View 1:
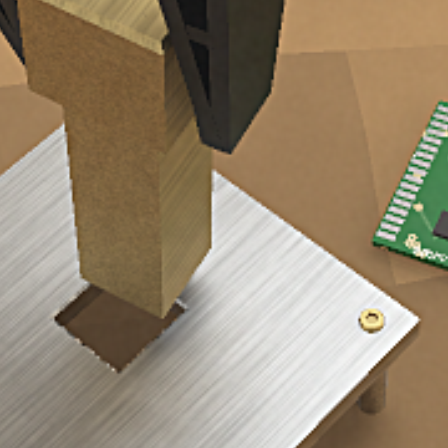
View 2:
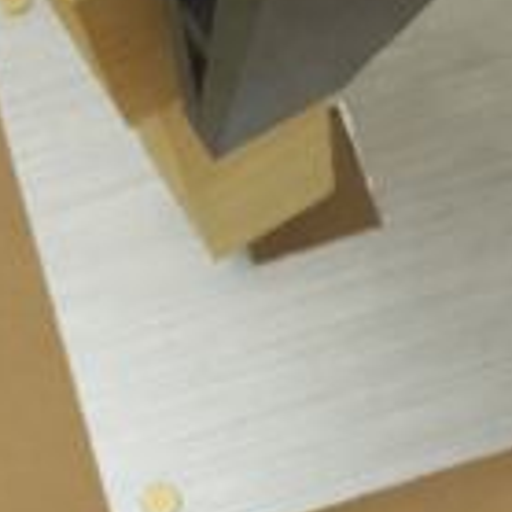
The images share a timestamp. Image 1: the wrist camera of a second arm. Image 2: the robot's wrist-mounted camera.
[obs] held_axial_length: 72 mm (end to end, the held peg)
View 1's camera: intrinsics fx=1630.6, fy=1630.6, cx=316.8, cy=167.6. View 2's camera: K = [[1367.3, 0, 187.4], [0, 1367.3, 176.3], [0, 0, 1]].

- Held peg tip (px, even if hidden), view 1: (146, 265)
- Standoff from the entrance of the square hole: 7.1 mm
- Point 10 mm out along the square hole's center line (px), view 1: (111, 279)
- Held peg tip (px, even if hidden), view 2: (239, 174)
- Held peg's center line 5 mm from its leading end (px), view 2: (235, 158)
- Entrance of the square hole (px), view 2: (297, 182)
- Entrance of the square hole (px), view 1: (118, 312)
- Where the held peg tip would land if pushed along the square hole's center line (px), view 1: (151, 289)
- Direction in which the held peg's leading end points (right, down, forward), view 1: [-0.06, 0.58, 0.81]
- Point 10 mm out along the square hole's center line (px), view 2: (298, 157)
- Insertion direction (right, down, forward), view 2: [0.06, 0.28, 0.96]
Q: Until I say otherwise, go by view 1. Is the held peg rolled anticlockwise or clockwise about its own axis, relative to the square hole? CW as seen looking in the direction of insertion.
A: Anticlockwise
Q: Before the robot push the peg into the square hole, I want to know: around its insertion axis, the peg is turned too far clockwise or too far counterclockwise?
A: Too far counterclockwise
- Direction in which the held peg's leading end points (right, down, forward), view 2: [0.12, 0.34, 0.93]
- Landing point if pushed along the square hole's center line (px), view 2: (240, 191)
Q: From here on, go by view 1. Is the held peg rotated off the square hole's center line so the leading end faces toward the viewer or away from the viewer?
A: Away
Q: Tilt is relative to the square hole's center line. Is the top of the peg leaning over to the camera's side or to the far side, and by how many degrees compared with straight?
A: To the camera's side, 2 degrees.
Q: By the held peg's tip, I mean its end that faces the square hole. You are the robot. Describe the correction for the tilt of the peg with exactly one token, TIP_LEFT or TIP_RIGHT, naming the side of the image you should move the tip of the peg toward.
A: TIP_RIGHT
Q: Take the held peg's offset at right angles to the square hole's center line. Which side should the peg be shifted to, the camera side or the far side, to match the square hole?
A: The camera side, 2.9 mm.
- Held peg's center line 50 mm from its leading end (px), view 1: (138, 70)
